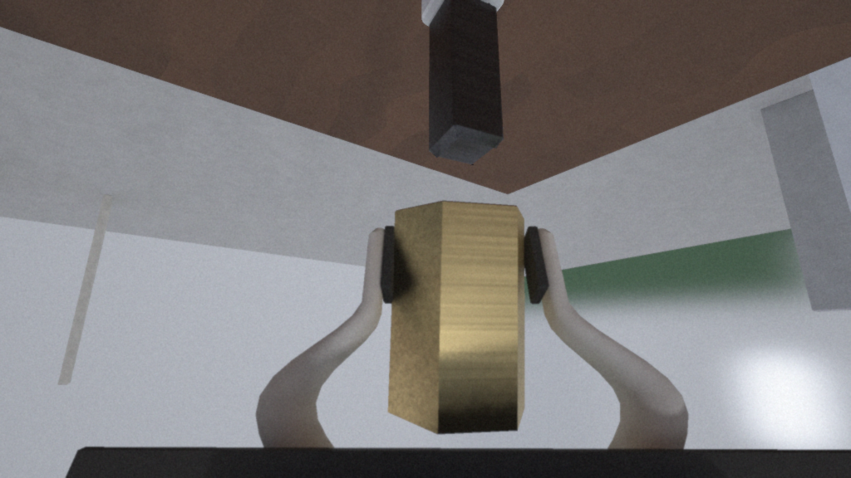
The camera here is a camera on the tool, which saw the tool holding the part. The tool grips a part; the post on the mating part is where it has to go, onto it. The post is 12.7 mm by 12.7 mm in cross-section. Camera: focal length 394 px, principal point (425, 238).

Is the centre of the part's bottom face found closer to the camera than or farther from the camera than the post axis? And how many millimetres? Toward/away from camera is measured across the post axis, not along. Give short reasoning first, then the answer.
Leading end at (461, 214), post at (465, 152)
Gap along the axis ≈ 13.2 mm
Pushed straight on, it lands at (460, 160)
Its miss has a component of 8.0 px farther from the camera
Scale that way ≈ 2.05 px/mm
Offset = 8.0 / 2.05 = 3.9 mm
Final answer: Farther, 3.9 mm
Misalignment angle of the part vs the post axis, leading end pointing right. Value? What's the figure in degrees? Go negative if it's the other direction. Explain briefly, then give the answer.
Leading end at (461, 214)
30 mm back along its center line: (459, 351)
If it were straight, that would be at (464, 353)
The difference has a component of 5.5 px left
At about 4.79 px/mm, that's 5.5 / 4.79 = 1.1 mm
Its back end leans asin(1.1 / 30) = 2° that way, so its leading end points right
Final answer: 2
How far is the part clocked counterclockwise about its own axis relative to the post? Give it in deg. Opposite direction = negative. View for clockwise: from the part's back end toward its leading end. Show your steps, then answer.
Across its leading end, its midline runs from (399, 210) to (520, 217)
Matched to the post, that would run from (403, 207) to (512, 219)
So it's rolled about 14° counterclockwise
Final answer: 14
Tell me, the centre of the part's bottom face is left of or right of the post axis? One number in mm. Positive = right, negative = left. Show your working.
Leading end at (461, 214), post at (465, 152)
Gap along the axis ≈ 13.2 mm
Pushed straight on, it lands at (460, 160)
Its miss has a component of 4.9 px left
Scale that way ≈ 4.4 px/mm
Offset = 4.9 / 4.4 = 1.1 mm
Final answer: -1.1
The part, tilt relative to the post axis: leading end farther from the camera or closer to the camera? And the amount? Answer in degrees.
Closer, 9°
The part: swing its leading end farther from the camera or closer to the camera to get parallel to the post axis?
Farther
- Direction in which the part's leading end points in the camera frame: [0.03, -0.99, 0.12]
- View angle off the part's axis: 80°
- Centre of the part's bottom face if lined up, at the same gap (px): (466, 207)
